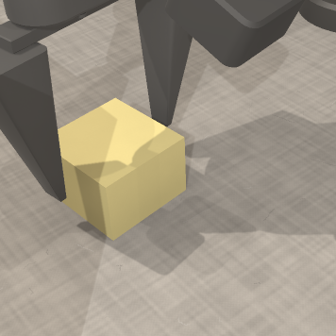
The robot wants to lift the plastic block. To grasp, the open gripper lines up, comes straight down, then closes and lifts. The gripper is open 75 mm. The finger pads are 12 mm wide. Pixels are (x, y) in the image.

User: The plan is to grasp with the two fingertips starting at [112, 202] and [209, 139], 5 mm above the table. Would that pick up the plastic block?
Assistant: No.
